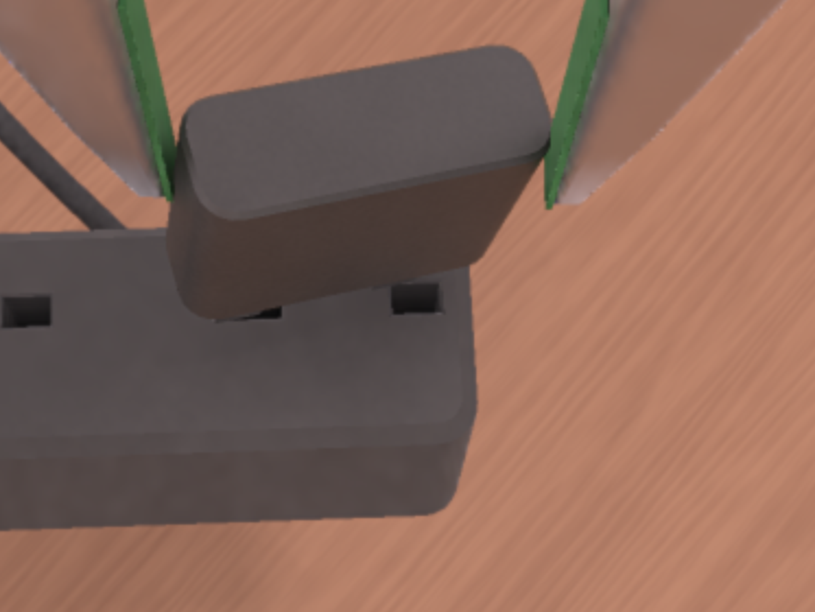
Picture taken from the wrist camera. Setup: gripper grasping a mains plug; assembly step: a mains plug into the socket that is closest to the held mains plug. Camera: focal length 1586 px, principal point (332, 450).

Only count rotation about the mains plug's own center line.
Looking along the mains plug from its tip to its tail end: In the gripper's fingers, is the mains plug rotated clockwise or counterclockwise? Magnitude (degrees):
17° clockwise
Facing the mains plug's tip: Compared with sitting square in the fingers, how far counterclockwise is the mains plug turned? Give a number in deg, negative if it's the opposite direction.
-17
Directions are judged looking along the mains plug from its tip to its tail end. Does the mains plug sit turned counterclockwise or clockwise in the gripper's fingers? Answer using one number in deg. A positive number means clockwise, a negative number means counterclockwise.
+17
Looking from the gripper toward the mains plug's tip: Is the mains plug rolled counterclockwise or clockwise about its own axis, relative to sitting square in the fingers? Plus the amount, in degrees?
17° counterclockwise
